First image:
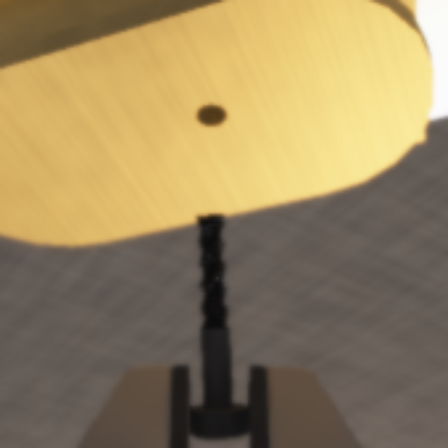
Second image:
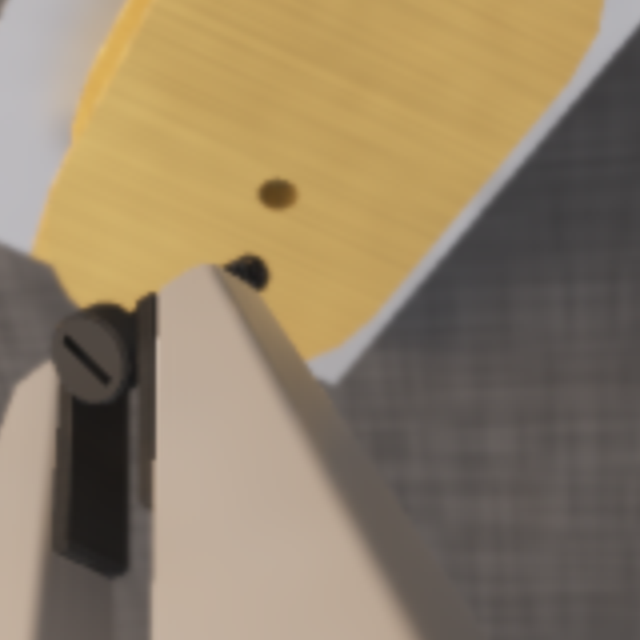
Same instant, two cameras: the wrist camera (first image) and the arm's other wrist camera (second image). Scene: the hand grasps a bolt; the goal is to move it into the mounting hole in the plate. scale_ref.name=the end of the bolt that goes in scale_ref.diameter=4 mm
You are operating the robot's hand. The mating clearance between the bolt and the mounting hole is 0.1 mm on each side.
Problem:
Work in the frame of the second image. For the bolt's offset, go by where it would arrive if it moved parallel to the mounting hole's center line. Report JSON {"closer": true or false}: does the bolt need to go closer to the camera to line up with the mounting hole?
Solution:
{"closer": false}
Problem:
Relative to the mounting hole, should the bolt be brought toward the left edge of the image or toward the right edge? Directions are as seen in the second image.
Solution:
It should be brought toward the right edge.
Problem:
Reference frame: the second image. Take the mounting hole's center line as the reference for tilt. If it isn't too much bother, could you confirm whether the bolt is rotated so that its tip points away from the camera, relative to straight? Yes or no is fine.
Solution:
Yes
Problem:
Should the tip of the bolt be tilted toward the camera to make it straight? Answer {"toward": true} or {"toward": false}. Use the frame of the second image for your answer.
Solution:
{"toward": true}
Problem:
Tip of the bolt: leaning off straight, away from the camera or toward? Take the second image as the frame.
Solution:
Away
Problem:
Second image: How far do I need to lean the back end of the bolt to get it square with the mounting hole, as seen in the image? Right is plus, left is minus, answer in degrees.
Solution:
26°
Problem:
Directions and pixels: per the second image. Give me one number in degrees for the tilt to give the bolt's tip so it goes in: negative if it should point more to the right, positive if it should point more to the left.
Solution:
+26°
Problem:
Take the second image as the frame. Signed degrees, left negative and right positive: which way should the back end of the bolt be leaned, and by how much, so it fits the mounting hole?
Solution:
+26°
